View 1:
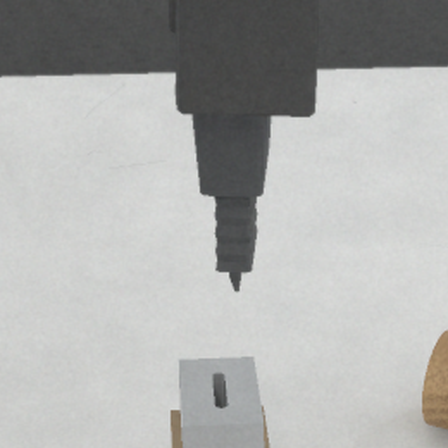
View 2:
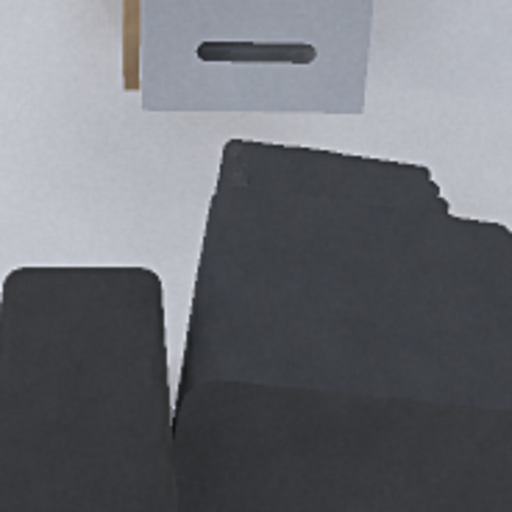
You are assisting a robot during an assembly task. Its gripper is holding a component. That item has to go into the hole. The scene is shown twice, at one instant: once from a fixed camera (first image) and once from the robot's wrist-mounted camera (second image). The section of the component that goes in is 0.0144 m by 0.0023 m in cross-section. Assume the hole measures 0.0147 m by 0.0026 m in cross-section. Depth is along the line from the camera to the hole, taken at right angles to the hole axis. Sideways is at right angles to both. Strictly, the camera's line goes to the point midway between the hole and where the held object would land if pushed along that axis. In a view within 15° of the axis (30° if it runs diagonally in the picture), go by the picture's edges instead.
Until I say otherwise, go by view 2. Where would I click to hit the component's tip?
[312, 152]
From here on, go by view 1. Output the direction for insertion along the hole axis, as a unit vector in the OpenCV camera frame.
[-0.04, 0.88, 0.47]
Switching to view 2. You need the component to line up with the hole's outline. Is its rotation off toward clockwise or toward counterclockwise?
It's off toward clockwise.
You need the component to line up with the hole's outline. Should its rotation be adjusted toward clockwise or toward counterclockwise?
It should be adjusted toward counterclockwise.
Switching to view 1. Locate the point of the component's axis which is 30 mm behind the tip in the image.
[235, 141]
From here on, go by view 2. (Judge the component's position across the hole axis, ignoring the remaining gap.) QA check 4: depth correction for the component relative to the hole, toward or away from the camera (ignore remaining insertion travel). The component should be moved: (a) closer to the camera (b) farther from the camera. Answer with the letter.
a
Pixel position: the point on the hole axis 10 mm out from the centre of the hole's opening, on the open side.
[267, 80]
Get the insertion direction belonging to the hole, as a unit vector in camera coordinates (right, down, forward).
[0.00, -0.55, 0.83]
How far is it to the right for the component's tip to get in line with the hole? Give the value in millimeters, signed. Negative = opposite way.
-1.8
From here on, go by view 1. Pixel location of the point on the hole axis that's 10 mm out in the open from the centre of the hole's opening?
[218, 346]
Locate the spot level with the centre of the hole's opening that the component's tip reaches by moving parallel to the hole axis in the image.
[238, 380]
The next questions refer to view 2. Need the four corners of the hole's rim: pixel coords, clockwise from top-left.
[198, 41], [316, 44], [314, 63], [197, 61]
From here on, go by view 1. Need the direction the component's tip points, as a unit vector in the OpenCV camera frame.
[-0.04, 0.88, 0.47]
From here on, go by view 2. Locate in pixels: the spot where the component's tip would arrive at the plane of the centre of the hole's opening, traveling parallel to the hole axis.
[285, 84]
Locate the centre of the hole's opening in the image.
[257, 52]
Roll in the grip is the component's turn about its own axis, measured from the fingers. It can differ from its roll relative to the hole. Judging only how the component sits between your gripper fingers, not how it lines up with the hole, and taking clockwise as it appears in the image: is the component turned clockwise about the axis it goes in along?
Yes
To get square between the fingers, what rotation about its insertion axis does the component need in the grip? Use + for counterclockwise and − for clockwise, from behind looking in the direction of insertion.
7°
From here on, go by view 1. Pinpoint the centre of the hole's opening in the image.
[219, 390]
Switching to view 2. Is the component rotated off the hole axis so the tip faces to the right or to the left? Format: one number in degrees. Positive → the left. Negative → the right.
0
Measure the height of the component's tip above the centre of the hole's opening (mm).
21.4 mm
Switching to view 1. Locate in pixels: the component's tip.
[237, 285]
